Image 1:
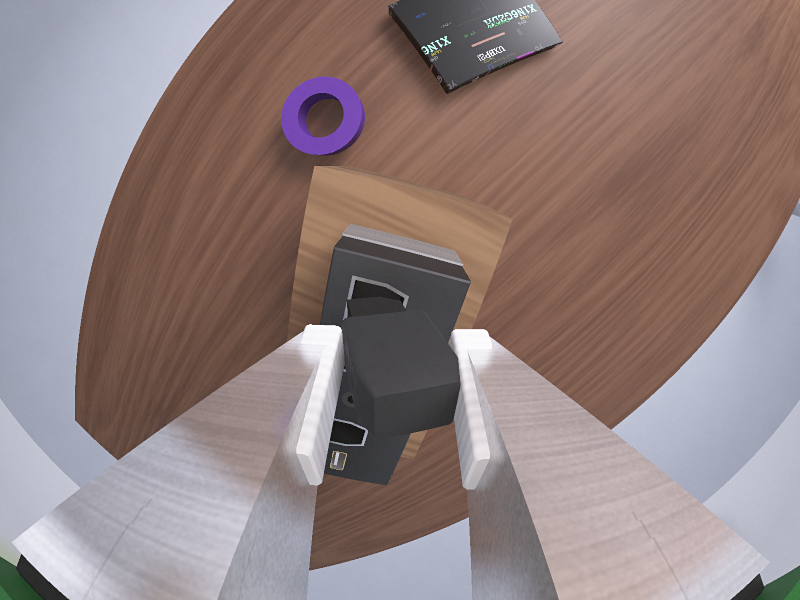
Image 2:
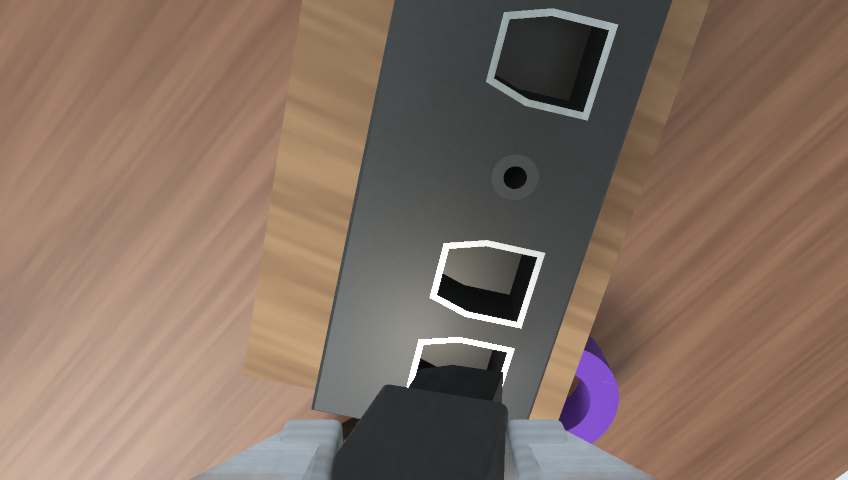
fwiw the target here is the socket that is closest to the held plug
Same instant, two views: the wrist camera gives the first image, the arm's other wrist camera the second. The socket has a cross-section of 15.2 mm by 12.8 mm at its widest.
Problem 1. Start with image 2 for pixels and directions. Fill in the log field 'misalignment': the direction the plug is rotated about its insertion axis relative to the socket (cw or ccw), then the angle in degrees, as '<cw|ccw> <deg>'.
ccw 13
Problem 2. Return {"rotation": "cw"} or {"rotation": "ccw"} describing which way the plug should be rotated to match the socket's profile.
{"rotation": "cw"}
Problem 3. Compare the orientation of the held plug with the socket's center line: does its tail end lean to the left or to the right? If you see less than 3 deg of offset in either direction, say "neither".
left
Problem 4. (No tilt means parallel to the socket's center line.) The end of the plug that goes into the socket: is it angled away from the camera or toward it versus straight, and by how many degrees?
Away from the camera, 5°
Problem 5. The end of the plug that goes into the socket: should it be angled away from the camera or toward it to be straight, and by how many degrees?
Toward the camera, 5°
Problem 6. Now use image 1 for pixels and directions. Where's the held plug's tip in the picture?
(374, 316)
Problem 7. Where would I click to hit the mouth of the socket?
(375, 305)
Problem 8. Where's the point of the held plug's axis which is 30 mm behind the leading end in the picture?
(406, 389)
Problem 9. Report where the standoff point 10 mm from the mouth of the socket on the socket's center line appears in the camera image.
(373, 320)
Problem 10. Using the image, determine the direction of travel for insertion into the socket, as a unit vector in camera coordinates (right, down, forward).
[0.00, -0.40, 0.92]
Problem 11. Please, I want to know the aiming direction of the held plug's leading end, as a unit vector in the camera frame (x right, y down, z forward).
[-0.28, -0.44, 0.85]
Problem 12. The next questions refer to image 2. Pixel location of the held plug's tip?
(460, 396)
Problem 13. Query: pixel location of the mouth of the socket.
(458, 373)
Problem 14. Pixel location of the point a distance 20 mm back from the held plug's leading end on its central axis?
(427, 465)
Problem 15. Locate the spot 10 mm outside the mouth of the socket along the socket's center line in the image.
(460, 405)
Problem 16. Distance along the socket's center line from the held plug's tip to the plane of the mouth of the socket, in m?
0.007 m
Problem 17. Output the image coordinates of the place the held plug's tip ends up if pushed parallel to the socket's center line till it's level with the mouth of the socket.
(458, 373)
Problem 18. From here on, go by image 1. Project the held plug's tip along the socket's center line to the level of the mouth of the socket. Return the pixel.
(375, 305)
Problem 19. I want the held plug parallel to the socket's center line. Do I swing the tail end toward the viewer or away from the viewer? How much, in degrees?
0 deg
